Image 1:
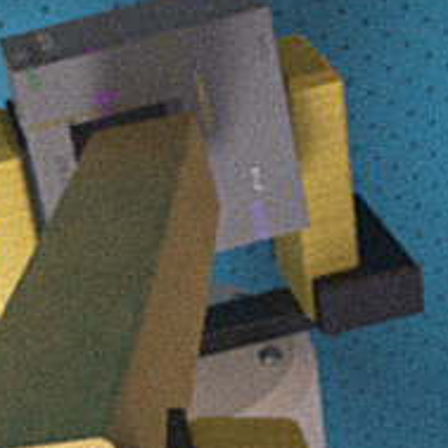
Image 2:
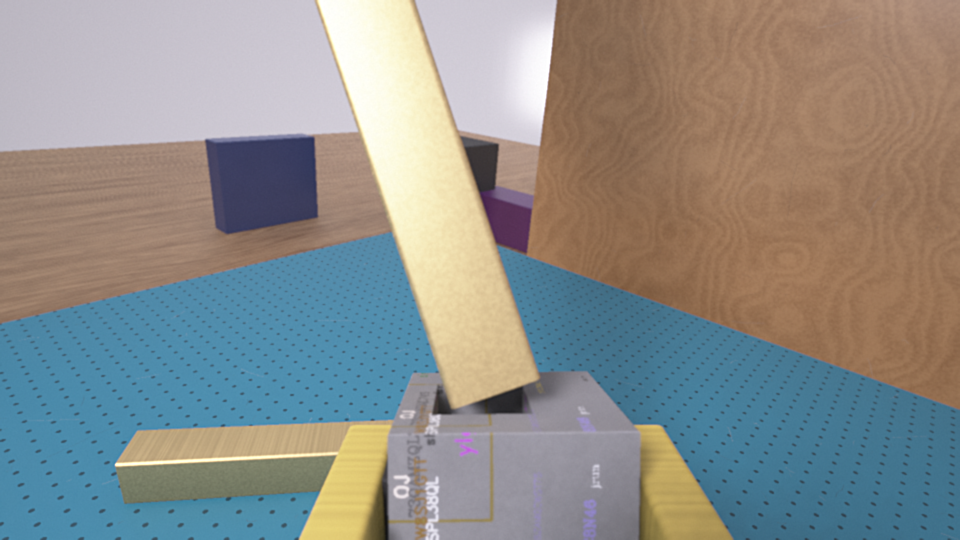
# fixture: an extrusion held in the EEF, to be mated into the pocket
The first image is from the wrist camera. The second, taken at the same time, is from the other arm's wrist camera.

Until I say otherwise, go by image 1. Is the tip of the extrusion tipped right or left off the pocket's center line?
Right
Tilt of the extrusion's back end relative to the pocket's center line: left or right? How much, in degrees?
18° left
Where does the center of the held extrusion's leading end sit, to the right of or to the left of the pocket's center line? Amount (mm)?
2.8 mm right
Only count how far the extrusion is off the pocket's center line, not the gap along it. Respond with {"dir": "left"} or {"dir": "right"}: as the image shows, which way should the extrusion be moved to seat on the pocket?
{"dir": "left"}
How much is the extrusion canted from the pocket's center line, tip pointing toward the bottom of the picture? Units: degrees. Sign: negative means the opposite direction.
-1
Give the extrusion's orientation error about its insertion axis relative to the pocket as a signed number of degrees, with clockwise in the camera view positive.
-2°
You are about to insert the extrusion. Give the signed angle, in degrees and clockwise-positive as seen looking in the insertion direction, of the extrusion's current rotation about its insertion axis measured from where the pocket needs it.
-2°
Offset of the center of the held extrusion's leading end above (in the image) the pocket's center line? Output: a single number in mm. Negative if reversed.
-0.5
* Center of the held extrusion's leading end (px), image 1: (155, 173)
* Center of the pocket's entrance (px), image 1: (136, 164)
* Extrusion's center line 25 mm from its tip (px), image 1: (139, 223)
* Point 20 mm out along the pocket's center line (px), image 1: (160, 201)
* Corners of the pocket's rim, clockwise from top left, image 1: (68, 125), (180, 96), (202, 202), (93, 231)
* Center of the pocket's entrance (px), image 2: (481, 398)
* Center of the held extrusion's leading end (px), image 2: (492, 383)
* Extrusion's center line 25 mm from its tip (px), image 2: (458, 280)
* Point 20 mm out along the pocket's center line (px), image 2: (480, 312)
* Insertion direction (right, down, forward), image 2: [0.00, 1.00, 0.07]
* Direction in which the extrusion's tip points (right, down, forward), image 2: [0.32, 0.95, 0.02]
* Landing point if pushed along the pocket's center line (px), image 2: (492, 399)
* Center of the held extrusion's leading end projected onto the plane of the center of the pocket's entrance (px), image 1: (151, 166)
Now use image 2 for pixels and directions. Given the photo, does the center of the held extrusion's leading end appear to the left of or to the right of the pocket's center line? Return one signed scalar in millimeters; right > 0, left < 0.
2.7
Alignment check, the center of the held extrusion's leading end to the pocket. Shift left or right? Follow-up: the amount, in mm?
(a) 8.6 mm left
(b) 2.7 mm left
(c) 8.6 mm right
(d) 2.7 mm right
b
